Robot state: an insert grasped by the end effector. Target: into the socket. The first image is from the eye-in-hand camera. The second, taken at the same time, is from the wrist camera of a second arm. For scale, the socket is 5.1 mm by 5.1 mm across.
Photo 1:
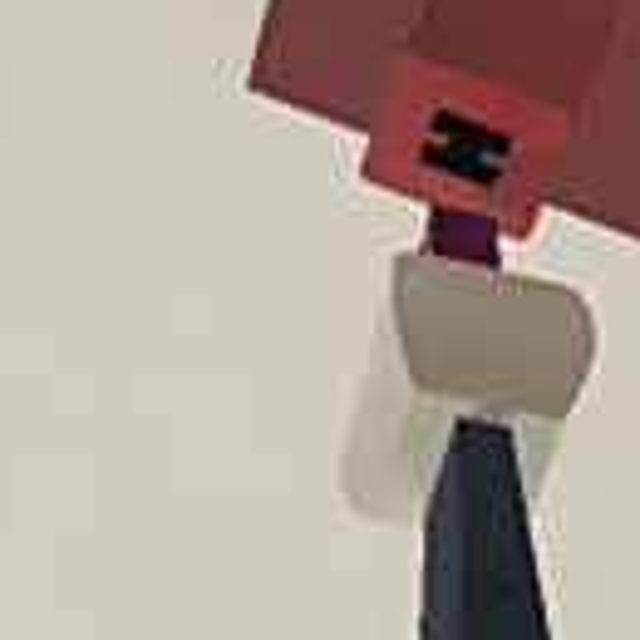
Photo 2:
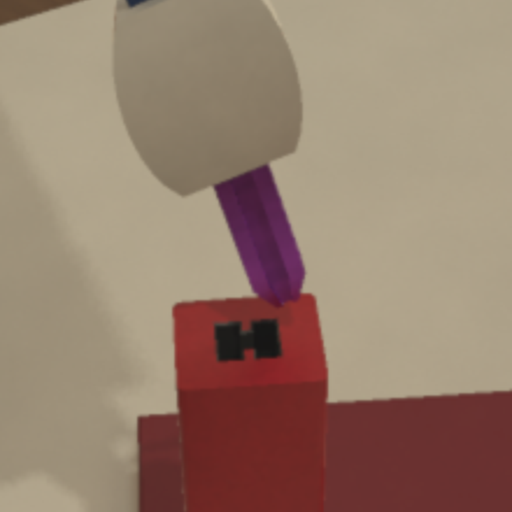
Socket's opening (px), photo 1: (464, 150)
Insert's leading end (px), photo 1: (453, 220)
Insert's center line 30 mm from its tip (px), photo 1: (470, 522)
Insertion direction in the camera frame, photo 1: [0.30, -0.65, 0.70]
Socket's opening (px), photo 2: (247, 339)
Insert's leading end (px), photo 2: (287, 299)
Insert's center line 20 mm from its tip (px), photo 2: (201, 64)
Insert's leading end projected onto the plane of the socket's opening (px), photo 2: (286, 330)
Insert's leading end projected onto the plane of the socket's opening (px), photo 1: (465, 189)
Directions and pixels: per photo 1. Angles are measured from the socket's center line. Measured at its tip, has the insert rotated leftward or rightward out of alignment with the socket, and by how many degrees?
Leftward, 11.5°
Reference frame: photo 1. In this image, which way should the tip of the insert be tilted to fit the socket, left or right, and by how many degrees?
Right, 11.5 degrees
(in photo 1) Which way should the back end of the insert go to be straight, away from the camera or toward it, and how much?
Away from the camera, 18.0 degrees.
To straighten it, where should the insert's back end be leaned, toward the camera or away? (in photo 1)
It should be leaned away from the camera.
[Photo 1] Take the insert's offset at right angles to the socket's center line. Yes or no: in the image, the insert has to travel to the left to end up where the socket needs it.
Yes
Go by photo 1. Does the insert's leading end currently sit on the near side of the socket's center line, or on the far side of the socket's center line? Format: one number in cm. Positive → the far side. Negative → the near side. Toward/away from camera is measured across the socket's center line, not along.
0.33
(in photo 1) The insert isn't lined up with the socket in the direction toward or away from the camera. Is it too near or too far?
Too far
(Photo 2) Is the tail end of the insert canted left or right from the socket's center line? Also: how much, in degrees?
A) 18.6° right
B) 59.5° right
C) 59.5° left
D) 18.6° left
D
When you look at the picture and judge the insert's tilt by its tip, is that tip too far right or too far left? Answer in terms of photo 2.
The tip is too far right.
